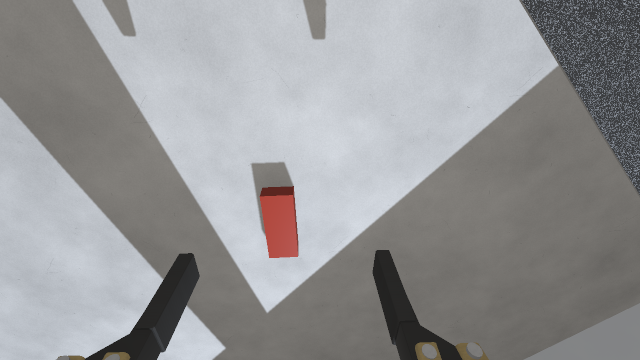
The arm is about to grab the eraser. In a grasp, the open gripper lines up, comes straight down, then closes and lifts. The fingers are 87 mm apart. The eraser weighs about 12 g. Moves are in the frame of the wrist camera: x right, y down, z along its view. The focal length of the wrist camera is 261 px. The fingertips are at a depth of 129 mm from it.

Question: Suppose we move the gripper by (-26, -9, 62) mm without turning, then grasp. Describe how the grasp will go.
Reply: It's held firmly, and lifts cleanly.

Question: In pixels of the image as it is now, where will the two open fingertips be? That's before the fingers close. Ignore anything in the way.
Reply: (202, 225) and (321, 223)

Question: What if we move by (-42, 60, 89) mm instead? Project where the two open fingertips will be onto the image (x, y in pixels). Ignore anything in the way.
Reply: (197, 302) and (302, 299)

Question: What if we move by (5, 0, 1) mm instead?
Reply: (207, 264) and (382, 260)

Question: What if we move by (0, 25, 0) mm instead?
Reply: (197, 316) and (373, 311)

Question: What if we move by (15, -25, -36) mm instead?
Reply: (192, 226) and (434, 223)

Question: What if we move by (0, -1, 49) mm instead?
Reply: (231, 240) and (359, 238)

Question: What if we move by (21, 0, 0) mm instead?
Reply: (240, 264) and (415, 261)

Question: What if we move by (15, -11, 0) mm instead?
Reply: (228, 242) and (403, 239)
